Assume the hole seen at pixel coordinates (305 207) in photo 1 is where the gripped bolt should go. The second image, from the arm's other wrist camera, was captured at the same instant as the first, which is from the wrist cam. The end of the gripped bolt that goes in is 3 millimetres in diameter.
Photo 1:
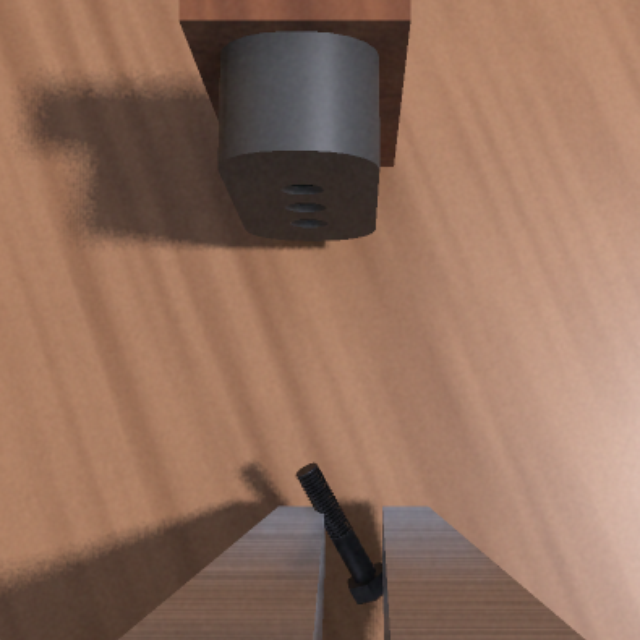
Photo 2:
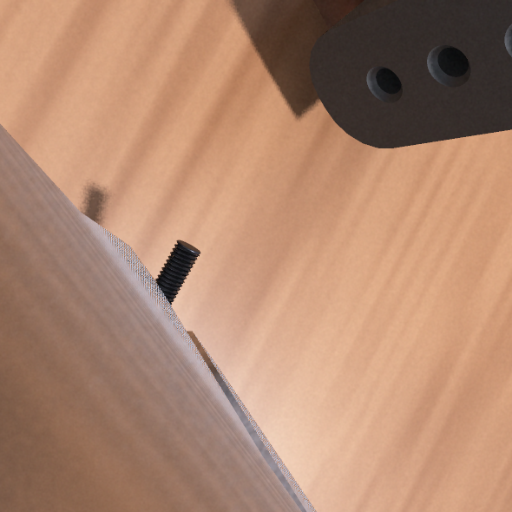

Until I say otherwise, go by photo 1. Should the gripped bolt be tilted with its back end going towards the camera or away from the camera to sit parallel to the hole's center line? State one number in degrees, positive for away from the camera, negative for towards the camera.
-20
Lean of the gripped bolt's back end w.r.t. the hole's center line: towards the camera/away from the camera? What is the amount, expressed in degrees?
20° away
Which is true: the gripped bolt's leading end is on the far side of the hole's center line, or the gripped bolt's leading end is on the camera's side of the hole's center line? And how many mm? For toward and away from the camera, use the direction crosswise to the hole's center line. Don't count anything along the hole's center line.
10 mm to the far side
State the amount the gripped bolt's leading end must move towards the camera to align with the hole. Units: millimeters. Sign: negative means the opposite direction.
10
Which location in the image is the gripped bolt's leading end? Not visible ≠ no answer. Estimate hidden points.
(306, 469)
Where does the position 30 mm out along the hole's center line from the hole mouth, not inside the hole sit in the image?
(303, 473)
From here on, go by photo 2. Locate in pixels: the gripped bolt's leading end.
(189, 246)
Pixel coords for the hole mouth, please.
(448, 66)
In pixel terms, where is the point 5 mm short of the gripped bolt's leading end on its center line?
(167, 285)
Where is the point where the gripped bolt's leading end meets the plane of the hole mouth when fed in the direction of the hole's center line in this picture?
(372, 86)
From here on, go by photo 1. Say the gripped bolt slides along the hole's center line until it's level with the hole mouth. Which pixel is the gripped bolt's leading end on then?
(308, 226)
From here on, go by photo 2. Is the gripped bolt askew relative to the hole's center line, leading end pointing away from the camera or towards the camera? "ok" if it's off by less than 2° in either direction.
towards
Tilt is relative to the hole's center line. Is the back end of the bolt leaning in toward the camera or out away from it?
away
